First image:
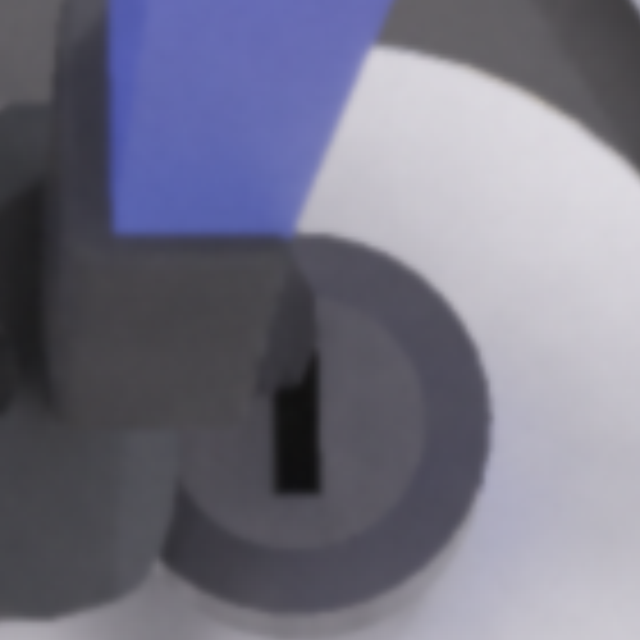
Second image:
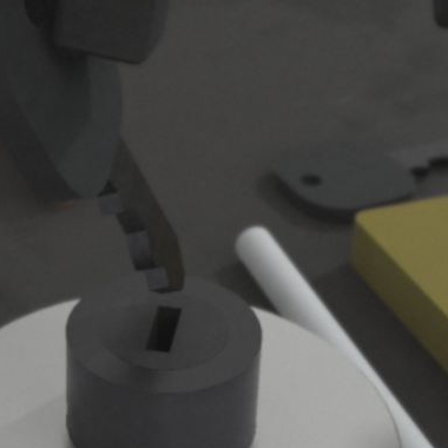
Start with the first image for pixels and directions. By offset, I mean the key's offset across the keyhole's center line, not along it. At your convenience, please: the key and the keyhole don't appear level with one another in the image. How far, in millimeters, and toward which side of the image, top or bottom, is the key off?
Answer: Toward the top, 5.1 mm
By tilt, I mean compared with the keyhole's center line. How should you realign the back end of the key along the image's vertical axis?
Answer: Tilt it up
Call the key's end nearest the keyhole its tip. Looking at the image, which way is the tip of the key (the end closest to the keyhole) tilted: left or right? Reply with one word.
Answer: right
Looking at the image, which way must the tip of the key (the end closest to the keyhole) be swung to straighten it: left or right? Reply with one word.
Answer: left
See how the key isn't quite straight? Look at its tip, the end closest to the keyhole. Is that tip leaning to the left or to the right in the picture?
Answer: Right
